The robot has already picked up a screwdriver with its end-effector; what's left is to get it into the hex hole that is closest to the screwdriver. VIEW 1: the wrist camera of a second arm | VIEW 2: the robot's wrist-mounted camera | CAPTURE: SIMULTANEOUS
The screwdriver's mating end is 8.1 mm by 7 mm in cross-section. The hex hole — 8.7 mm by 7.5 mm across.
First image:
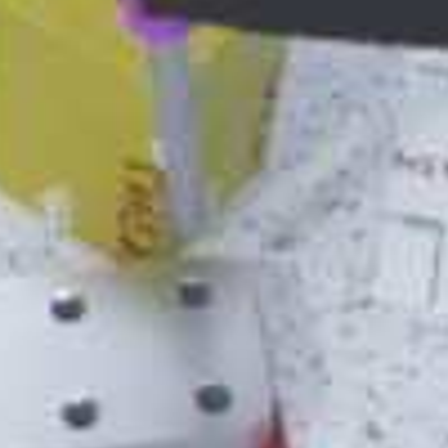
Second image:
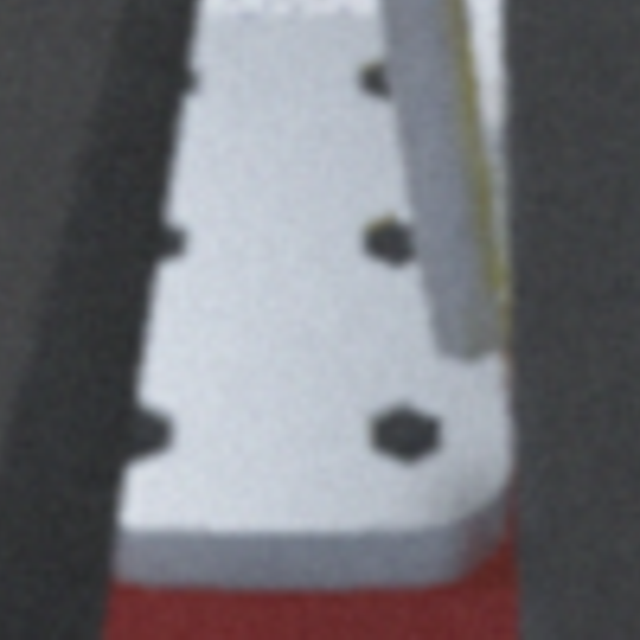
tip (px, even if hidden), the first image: (188, 224)
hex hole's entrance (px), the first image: (194, 292)
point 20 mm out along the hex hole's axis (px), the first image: (194, 238)
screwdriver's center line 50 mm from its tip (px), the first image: (172, 83)
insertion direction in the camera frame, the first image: [0.08, 0.59, 0.81]
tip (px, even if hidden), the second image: (469, 340)
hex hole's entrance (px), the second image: (407, 431)
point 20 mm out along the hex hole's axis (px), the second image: (404, 329)
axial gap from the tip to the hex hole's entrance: 1.71 cm
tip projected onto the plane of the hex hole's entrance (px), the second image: (468, 426)
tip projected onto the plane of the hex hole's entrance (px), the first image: (188, 270)
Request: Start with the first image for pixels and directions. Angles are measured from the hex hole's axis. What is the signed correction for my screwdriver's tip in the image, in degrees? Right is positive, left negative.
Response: -4°
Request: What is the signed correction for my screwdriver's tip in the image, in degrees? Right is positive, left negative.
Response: -4°
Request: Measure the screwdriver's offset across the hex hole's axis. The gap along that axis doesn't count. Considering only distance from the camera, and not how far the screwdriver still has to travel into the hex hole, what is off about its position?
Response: It is too far from the camera
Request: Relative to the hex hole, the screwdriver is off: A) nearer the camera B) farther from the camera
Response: B
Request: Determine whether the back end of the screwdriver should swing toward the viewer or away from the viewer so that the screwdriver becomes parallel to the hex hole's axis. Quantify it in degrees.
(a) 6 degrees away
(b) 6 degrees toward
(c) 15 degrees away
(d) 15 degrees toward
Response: a
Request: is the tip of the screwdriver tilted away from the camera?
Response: yes
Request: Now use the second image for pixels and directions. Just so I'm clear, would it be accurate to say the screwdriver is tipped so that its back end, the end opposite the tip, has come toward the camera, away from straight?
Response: No
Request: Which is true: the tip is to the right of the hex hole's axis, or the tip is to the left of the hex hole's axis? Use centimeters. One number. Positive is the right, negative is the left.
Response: 0.66
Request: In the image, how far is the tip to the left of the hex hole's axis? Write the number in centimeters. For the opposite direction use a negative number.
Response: -0.66
